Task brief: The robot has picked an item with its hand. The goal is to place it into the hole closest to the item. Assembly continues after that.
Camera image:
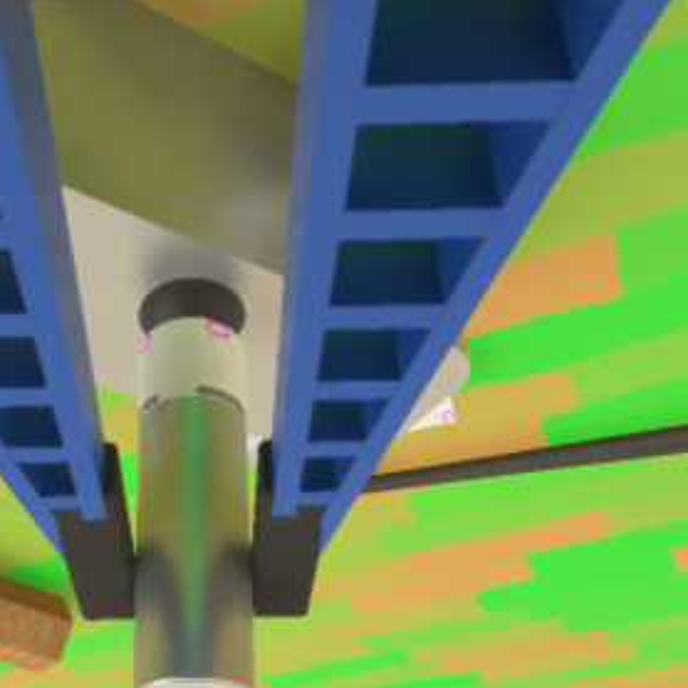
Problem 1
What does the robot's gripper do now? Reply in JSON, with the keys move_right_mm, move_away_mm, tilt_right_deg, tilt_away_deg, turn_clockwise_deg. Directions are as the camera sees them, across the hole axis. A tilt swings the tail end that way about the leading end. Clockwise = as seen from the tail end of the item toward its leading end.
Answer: {"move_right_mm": 0.1, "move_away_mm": 0.3, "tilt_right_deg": 0, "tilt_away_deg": 0, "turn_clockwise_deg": 0}
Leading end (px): (191, 352)
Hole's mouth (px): (192, 317)
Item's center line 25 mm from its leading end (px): (192, 473)
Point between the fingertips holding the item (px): (194, 595)
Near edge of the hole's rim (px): (191, 277)
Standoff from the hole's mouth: 8 mm
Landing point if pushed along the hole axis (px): (191, 316)
